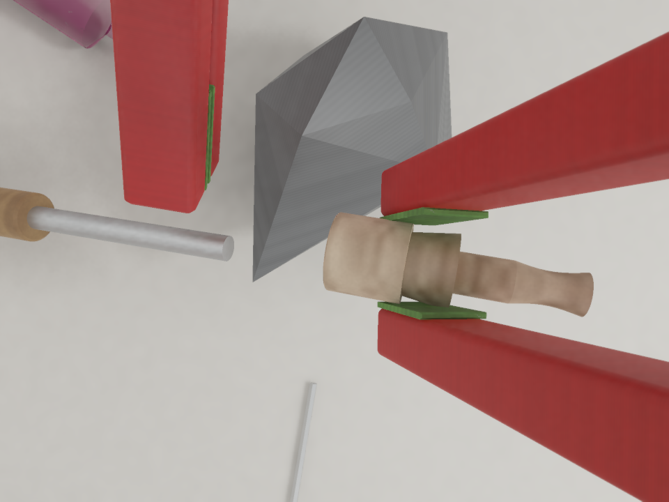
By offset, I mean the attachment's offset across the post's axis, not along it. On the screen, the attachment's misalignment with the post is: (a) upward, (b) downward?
(a) upward
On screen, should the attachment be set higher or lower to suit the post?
lower
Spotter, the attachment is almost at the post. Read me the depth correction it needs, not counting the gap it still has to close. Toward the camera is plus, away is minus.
+1.5 mm
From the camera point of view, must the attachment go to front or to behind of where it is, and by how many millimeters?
To front, 1.5 mm
